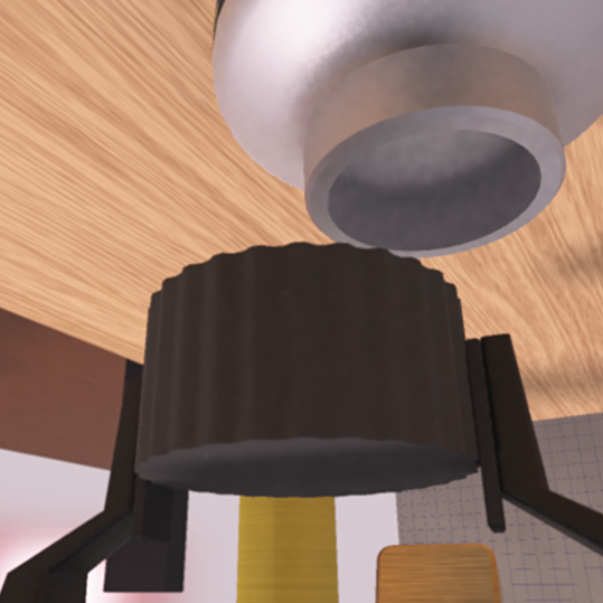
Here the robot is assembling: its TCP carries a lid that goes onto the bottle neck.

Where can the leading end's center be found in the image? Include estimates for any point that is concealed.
(303, 319)

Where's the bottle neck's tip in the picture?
(430, 199)

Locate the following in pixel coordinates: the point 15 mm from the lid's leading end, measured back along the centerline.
(305, 402)

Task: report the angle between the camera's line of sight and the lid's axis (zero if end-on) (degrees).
67 deg

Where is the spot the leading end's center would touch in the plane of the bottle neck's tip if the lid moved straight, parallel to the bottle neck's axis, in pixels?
(301, 198)

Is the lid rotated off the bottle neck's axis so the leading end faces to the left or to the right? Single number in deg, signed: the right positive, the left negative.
0

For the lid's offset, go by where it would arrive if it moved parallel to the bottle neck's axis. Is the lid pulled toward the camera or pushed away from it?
pulled

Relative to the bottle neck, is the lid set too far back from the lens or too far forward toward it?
Too far forward toward the lens, 4.3 mm.

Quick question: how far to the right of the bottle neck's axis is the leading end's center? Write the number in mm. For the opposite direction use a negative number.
-24.4

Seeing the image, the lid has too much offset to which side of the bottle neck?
The left
